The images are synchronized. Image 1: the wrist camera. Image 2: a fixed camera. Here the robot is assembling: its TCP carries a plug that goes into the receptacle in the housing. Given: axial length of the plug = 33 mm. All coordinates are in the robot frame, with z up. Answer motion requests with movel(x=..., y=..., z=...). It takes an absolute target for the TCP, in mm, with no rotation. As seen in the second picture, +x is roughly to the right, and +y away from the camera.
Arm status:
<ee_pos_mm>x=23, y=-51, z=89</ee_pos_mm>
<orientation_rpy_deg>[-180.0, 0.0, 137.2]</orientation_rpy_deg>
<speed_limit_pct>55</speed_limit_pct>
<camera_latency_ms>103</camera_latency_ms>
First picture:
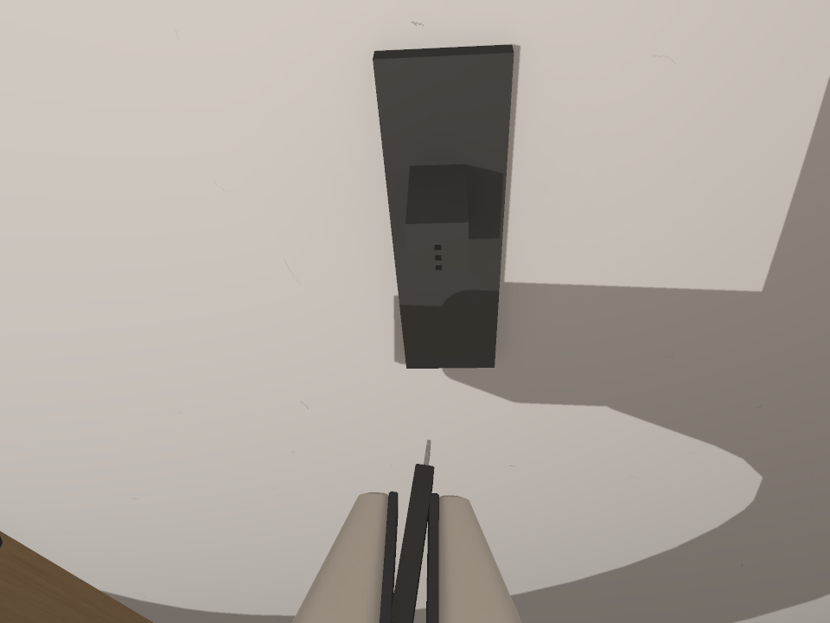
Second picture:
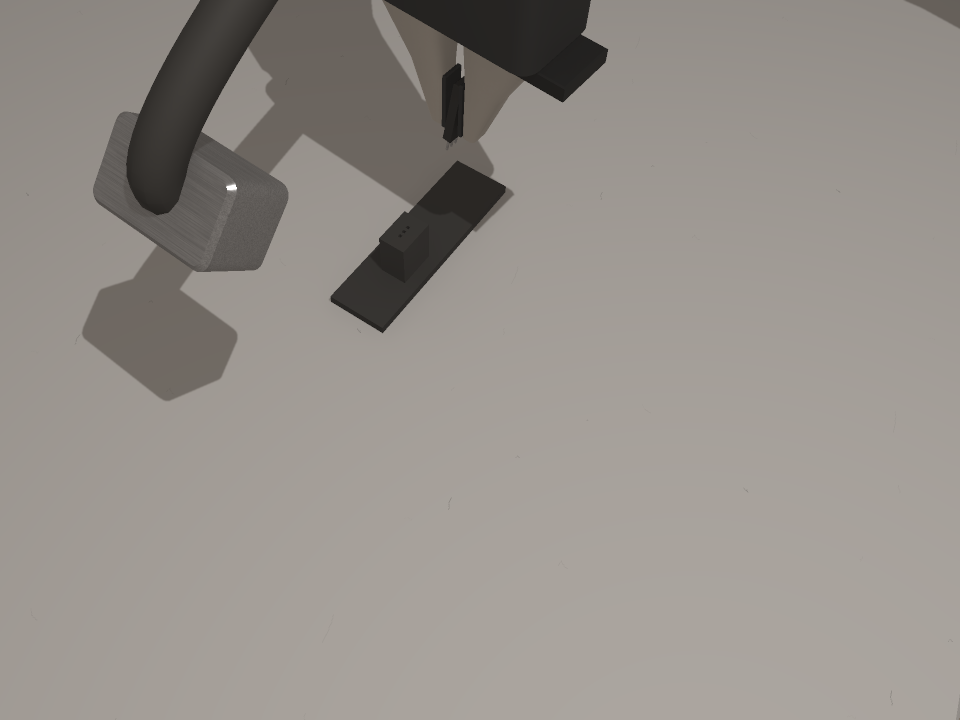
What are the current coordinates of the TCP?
x=23, y=-51, z=89

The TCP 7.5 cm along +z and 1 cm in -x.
movel(x=13, y=-51, z=164)
